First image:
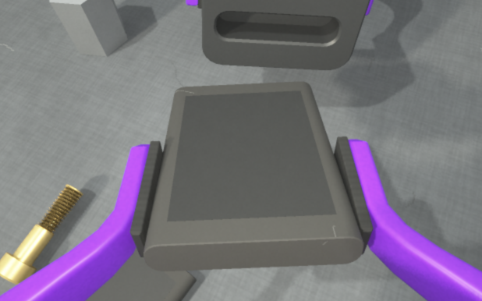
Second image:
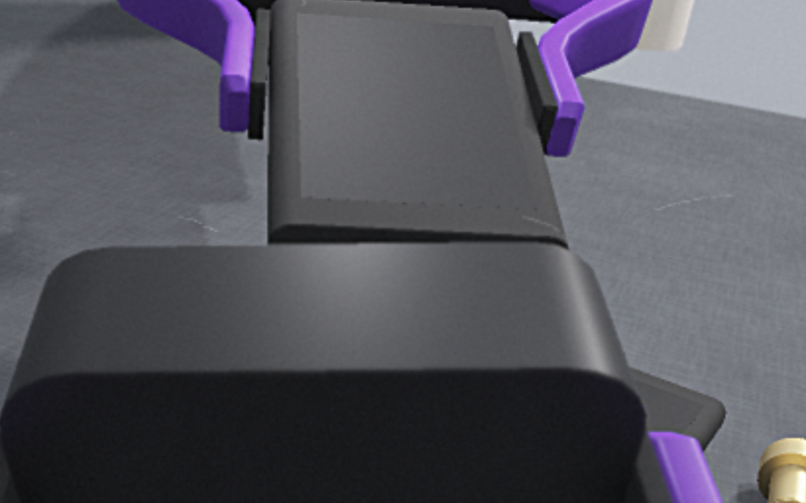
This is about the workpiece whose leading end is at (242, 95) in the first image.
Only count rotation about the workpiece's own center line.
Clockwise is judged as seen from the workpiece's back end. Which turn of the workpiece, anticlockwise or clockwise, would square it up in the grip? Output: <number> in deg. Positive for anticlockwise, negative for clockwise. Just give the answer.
0
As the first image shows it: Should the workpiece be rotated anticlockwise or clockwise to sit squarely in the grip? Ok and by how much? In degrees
0°
